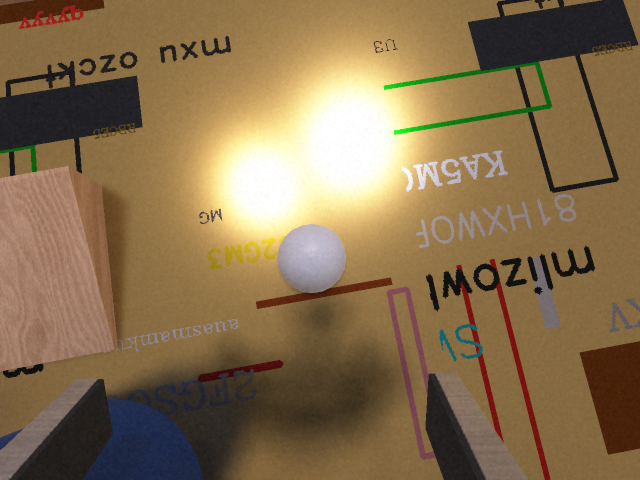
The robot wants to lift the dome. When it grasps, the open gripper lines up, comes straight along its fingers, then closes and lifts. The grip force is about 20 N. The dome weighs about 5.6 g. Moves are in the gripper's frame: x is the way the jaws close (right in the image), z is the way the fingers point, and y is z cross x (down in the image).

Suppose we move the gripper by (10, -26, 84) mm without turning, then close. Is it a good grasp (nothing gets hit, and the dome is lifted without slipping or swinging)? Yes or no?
No
